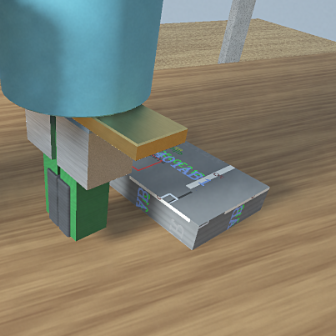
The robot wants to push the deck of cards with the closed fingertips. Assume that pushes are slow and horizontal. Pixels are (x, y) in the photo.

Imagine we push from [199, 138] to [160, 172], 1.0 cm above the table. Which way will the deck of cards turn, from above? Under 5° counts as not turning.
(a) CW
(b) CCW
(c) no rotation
b
